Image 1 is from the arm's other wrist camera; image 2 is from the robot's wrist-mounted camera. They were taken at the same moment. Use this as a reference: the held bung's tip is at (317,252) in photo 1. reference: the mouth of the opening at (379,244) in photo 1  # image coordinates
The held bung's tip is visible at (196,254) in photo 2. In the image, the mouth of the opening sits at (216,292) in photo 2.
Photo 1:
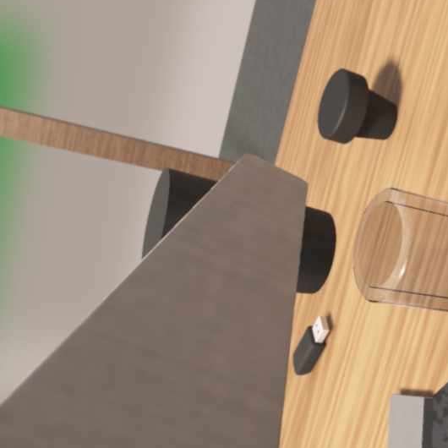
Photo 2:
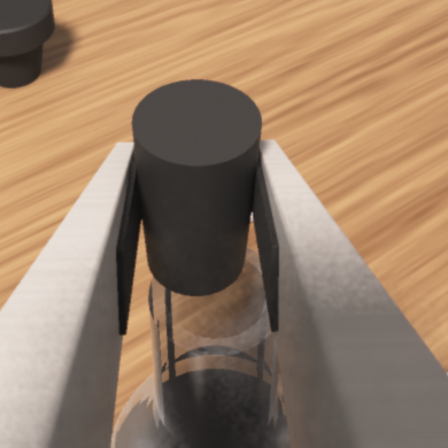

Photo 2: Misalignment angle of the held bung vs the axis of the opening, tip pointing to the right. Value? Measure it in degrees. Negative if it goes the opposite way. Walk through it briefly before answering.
Tip at (196,254)
30 mm back along its center line: (196,124)
If it were straight, that would be at (194,124)
The difference has a component of 3.0 px to the right
At about 6.45 px/mm, that's 3.0 / 6.45 = 0.5 mm
Its tail end leans asin(0.5 / 30) = 1° that way, so its tip points to the left
Answer: -1
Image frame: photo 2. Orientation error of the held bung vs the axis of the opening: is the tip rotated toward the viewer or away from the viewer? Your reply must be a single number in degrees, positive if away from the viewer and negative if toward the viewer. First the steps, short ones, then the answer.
If it were straight, the held bung would be seen about 40° from end-on
It's seen about 40° from end-on
Its tail end leans 40 - 40 = 0°
Answer: 0
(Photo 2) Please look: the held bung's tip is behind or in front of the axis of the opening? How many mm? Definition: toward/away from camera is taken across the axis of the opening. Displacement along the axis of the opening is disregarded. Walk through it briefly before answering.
Photo 2: tip at (196,254), opening at (216,292)
Photo 1: tip at (317,252), opening at (379,244)
Let g be the gap along the axis, d the offset away from photo 2's camera, and s the offset to the right in photo 2
s ≈ -3.6 mm
In photo 2 it looks 6.2 mm out along the axis: 0.6 g + 0.8 d + 0.02 s = 6.2
In photo 1 it looks 12.2 mm out along the axis: 0.89 g + 0.33 d - 0.33 s = 12.2
Solving: g = 13.1 mm, d = -2.0 mm
Answer: 2.0 mm in front
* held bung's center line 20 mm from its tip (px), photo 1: (218,234)
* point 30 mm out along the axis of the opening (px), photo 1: (240,218)
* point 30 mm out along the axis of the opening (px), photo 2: (216,176)
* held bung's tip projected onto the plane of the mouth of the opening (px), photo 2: (196,302)
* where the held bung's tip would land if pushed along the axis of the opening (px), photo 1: (373,261)
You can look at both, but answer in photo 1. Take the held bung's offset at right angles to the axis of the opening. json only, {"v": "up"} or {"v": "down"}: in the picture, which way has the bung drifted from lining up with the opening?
{"v": "down"}
